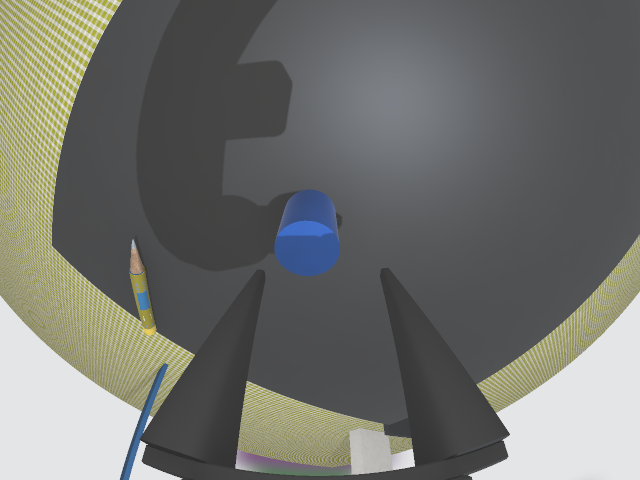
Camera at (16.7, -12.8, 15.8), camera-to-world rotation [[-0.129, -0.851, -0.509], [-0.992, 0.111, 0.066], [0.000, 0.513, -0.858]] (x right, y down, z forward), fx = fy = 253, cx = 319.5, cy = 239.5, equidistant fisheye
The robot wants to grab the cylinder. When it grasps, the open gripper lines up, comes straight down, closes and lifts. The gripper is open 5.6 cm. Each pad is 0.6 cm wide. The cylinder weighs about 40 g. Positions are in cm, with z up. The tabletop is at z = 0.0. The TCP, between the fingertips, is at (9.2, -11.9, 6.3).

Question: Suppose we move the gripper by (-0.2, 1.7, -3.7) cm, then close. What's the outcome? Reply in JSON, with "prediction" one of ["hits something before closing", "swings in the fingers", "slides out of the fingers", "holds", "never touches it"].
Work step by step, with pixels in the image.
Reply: Open fingertips: (251, 241) and (341, 240)
Their height above the table: 2.6 cm
Way in: clear.
The fingers overlap it by 2.0 cm from their tips.
Width at the pads: 3.4 cm
Once gripped, the pads press on it about 5° from head-on.
Weight: about 40 g
Center of mass: (308, 229), 0.6 cm horizontally from the middle of where it's gripped
The pads can hold that.
Answer: {"prediction": "holds"}
